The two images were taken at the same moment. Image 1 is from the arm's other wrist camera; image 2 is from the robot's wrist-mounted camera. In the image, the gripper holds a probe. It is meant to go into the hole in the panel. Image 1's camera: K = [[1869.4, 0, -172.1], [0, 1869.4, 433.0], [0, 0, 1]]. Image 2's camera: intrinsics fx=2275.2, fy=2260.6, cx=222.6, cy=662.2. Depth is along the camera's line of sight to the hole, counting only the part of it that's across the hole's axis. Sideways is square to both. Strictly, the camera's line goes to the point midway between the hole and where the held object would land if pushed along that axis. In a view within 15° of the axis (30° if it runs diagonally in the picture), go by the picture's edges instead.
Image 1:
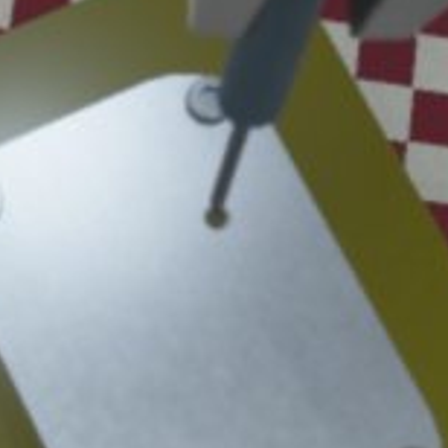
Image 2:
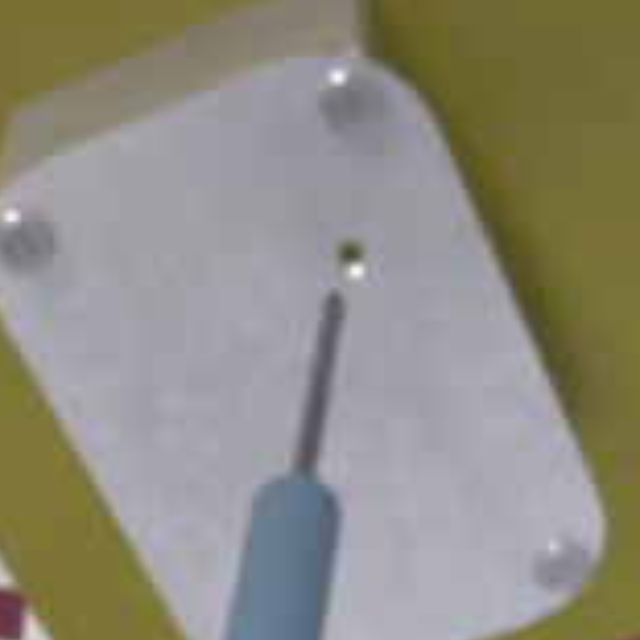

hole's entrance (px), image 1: (217, 217)
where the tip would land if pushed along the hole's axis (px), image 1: (207, 222)
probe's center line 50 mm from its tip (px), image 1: (272, 32)
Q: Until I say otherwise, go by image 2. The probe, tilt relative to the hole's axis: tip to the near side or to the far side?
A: near side
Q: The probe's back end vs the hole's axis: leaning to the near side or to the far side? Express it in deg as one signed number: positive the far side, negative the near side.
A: 1.5
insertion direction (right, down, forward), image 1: [0.01, 0.23, 0.97]
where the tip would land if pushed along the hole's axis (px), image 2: (336, 264)
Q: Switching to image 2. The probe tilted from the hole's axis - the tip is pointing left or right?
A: right
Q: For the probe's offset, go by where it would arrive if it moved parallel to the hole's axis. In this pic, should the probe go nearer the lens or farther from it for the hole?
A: Nearer
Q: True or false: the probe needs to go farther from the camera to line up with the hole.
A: False
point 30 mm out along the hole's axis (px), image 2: (353, 431)
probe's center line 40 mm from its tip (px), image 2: (288, 555)
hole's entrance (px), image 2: (350, 257)
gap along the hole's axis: 4.6 mm
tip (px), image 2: (337, 288)
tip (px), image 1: (214, 209)
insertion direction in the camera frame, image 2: [0.04, -0.59, 0.81]
